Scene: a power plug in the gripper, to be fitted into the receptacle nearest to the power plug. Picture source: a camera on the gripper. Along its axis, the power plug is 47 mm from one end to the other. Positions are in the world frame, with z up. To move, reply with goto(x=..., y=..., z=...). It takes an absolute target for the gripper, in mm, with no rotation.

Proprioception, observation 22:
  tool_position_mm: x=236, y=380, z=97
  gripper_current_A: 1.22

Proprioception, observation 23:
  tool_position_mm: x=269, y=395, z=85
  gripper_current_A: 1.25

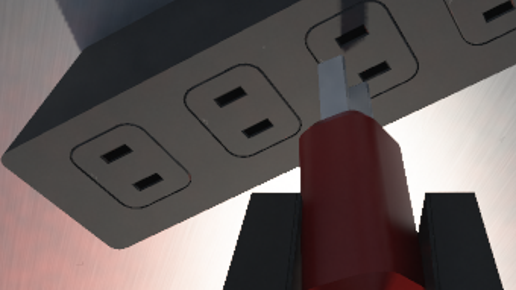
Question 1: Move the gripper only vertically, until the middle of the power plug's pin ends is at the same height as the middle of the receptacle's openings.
goto(x=269, y=395, z=79)
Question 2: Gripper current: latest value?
1.25 A
